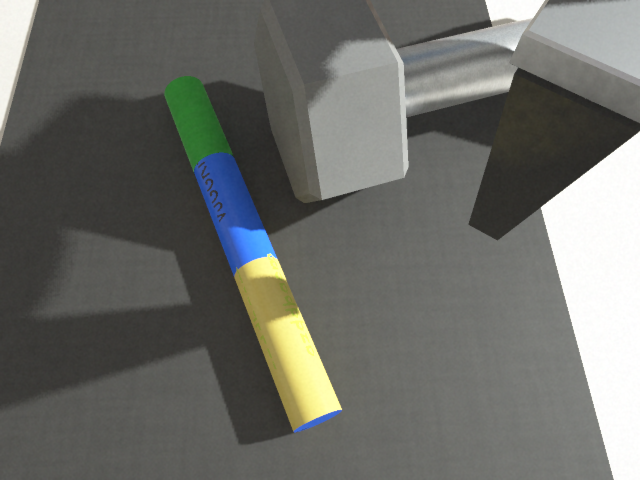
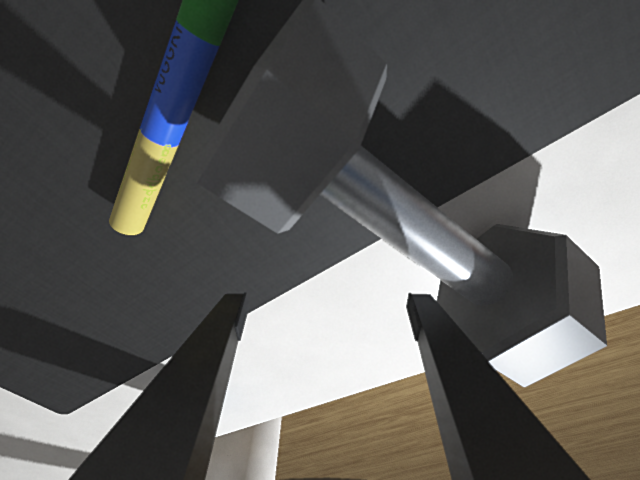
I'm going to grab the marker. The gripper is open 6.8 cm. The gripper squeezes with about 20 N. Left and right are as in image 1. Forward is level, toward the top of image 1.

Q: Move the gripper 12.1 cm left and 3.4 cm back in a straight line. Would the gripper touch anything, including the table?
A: Yes
